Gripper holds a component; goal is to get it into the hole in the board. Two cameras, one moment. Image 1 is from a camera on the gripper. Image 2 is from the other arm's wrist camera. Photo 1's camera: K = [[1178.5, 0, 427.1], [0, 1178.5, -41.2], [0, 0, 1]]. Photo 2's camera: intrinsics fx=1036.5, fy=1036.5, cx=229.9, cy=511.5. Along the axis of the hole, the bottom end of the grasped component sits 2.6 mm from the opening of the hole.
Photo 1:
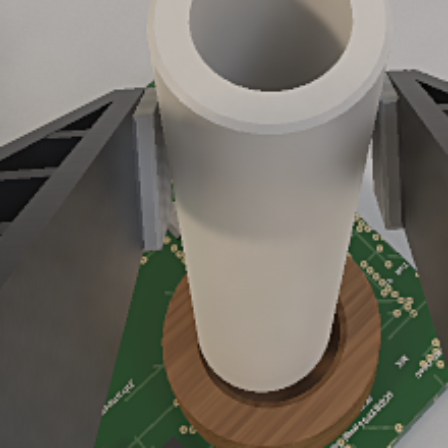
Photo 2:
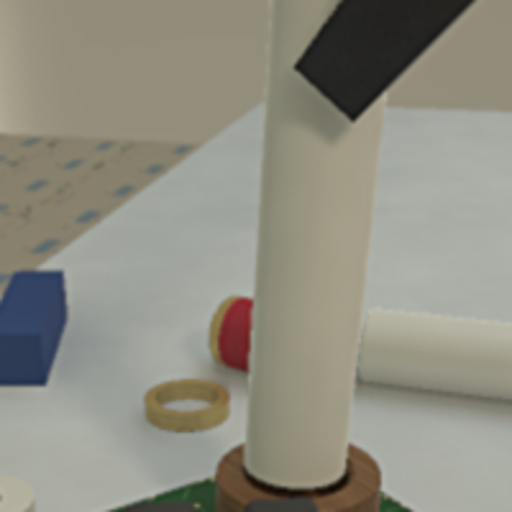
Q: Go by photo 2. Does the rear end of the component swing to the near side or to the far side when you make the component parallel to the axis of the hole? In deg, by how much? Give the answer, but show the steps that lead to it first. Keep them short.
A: Tip at (294, 464)
50 mm back along its center line: (310, 274)
If it were straight, that would be at (299, 276)
The difference has a component of 2.7 px to the far side
At about 1.39 px/mm, that's 2.7 / 1.39 = 1.9 mm
Its rear end leans asin(1.9 / 50) = 2° that way, so its tip points to the near side
Answer: 2 deg to the near side

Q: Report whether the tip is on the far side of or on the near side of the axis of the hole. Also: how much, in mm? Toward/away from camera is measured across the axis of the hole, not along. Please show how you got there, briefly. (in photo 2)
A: Photo 2: tip at (294, 464), hole at (298, 470)
Photo 1: tip at (264, 322), hole at (272, 330)
Let g be the gap along the axis, d the offset away from photo 2's camera, and s the offset to the right in photo 2
s ≈ -1.0 mm
In photo 2 it looks 1.6 mm out along the axis: 0.87 g + 0.49 d = 1.6
In photo 1 it looks -1.3 mm across the axis (right is positive): 1.0 d - 0.02 s = -1.3
Solving: g = 2.6 mm, d = -1.3 mm
Answer: 1.3 mm to the near side

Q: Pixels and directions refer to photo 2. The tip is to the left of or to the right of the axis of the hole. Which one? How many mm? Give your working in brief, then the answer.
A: Tip at (294, 464), hole at (298, 470)
Gap along the axis ≈ 2.6 mm
Pushed straight in, it lands at (294, 472)
Its miss has a component of 3.9 px left
Scale that way ≈ 3.85 px/mm
Offset = 3.9 / 3.85 = 1.0 mm
Answer: 1.0 mm left

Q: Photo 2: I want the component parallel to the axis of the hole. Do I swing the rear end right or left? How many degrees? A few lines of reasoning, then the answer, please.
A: Tip at (294, 464)
50 mm back along its center line: (310, 274)
If it were straight, that would be at (299, 276)
The difference has a component of 11.3 px right
At about 4.28 px/mm, that's 11.3 / 4.28 = 2.6 mm
Its rear end leans asin(2.6 / 50) = 3° that way, so its tip points left
Answer: 3 deg left

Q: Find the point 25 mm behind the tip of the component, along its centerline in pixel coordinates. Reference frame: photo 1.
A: (265, 286)

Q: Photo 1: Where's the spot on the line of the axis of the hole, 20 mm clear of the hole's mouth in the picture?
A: (269, 298)

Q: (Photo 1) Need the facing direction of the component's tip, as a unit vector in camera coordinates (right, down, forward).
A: [-0.12, 0.52, 0.85]

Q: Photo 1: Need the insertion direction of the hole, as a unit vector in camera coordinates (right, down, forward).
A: [-0.08, 0.56, 0.82]

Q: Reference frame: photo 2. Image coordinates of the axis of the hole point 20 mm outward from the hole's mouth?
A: (300, 400)

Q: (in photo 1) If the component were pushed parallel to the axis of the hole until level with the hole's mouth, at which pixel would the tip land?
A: (265, 326)
